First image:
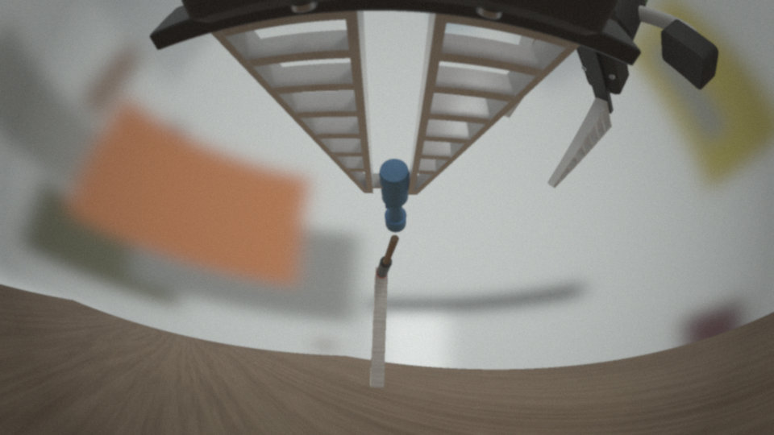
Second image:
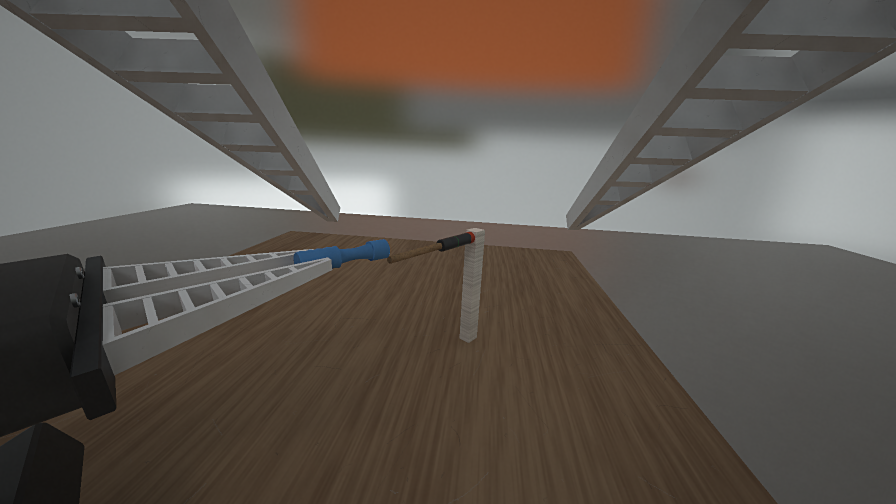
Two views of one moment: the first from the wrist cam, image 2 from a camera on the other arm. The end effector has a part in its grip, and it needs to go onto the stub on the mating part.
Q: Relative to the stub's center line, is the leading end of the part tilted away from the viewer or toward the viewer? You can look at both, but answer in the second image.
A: Toward

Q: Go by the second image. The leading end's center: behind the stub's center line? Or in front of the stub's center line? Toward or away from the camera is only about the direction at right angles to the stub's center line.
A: In front

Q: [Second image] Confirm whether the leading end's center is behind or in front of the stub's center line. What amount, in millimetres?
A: In front, 3 mm

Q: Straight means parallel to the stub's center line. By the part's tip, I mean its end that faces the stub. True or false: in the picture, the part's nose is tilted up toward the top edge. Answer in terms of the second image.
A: False

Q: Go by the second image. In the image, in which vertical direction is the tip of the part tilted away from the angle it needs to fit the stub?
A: Down

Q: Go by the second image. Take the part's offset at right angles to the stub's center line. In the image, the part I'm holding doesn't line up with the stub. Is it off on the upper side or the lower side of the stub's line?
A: upper
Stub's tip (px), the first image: (394, 238)
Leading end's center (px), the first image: (395, 223)
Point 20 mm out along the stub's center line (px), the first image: (399, 225)
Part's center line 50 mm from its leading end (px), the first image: (394, 177)
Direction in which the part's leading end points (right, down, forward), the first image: [0.04, 0.43, 0.90]
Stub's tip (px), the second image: (388, 260)
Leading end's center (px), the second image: (385, 248)
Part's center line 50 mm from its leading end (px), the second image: (308, 261)
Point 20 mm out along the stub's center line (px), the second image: (364, 267)
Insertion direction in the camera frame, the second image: [0.65, -0.20, 0.74]
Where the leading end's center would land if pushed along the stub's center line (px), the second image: (388, 247)
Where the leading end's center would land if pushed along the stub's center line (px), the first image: (395, 224)
